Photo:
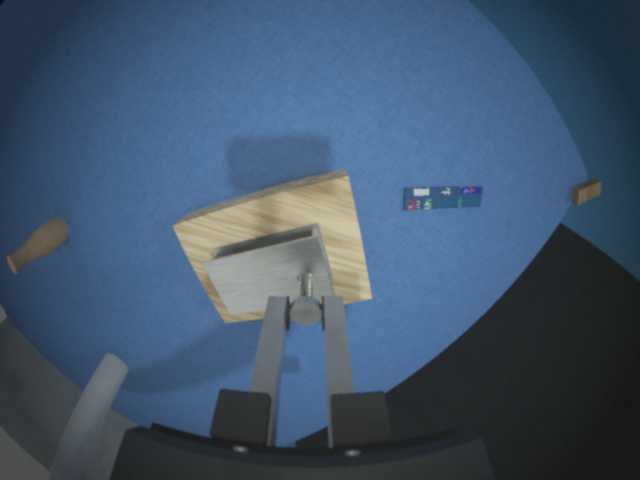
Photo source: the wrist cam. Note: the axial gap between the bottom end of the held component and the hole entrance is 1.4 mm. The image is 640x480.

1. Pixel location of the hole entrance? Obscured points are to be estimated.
(304, 278)

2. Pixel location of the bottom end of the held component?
(307, 276)

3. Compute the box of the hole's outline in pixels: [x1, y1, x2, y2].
[297, 272, 311, 283]

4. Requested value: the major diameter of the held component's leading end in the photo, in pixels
11 px

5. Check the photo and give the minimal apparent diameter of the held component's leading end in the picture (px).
9 px

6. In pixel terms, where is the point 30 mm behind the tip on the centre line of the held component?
(305, 307)

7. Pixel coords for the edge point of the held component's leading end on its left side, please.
(301, 276)

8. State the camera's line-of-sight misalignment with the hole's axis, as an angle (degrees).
35 degrees

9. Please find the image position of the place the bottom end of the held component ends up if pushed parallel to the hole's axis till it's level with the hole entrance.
(307, 275)

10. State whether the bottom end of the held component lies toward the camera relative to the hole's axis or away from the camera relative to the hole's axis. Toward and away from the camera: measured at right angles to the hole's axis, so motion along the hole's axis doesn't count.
toward

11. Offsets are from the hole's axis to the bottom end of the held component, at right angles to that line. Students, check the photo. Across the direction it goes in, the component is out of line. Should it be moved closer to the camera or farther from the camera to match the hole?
Farther

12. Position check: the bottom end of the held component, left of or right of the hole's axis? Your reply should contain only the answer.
right

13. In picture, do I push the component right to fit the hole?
No
